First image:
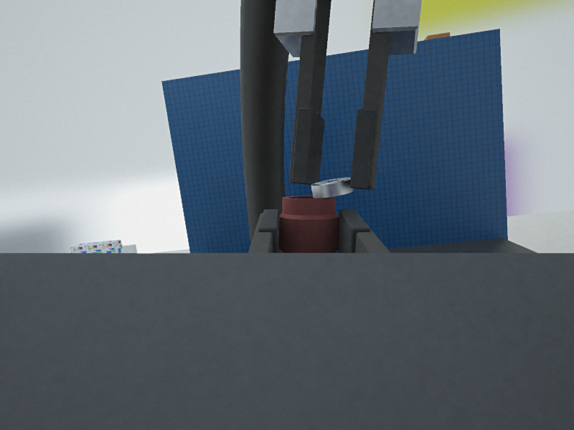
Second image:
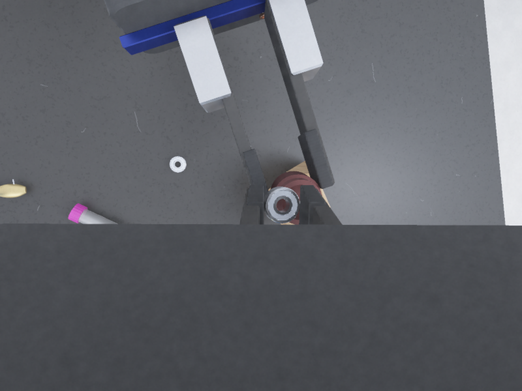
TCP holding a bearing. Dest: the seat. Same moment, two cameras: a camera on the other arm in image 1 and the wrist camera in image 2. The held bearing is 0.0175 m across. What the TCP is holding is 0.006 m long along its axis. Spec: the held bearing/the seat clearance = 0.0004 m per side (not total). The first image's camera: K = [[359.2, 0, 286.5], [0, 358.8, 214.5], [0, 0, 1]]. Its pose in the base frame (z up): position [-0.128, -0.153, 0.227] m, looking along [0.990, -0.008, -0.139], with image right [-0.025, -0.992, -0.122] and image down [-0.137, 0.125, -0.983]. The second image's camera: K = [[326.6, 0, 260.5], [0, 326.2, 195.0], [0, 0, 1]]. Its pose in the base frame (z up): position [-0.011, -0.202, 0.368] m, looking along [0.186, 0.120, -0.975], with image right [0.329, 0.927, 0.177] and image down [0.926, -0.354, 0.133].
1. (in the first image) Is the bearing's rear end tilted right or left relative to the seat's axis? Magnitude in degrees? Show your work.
Leading end at [333, 193]
10 mm back along its center line: [329, 170]
If it were straight, that would be at [333, 170]
The difference has a component of 4.1 px left
At about 2.37 px/mm, that's 4.1 / 2.37 = 1.7 mm
Its rear end leans asin(1.7 / 10) = 10° that way, so its leading end points right
Answer: Left, 10 degrees

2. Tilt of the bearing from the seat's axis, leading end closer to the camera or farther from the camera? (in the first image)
Farther

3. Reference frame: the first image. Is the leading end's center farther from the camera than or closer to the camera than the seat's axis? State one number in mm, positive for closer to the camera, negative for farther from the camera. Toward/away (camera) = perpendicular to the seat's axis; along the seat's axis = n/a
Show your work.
The first image: leading end at [333, 193], seat at [309, 197]
The second image: leading end at [279, 204], seat at [300, 202]
Let g be the gap along the axis, d the offset away from the first image's camera, and s the offset to the right in the first image
s ≈ 10.4 mm
In the first image it looks 1.6 mm out along the axis: 1.0 g + 0.06 d = 1.6
In the second image it looks -5.9 mm out along the axis: 0.29 g + 0.85 d - 0.45 s = -5.9
Solving: g = 1.7 mm, d = -2.0 mm
Answer: 2.0

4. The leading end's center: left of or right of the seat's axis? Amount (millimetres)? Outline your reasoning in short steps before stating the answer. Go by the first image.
Leading end at [333, 193], seat at [309, 197]
Gap along the axis ≈ 1.8 mm
Pushed straight in, it lands at [333, 198]
Its miss has a component of 24.1 px right
Scale that way ≈ 2.31 px/mm
Offset = 24.1 / 2.31 = 10.4 mm
Answer: Right, 10.4 mm
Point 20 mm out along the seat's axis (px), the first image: [309, 151]
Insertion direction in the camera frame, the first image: [0.00, 0.99, 0.11]
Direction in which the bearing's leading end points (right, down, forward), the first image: [0.18, 0.97, 0.16]
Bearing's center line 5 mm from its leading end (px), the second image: [282, 205]
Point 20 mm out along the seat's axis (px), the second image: [308, 212]
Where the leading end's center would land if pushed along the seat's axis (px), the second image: [279, 203]
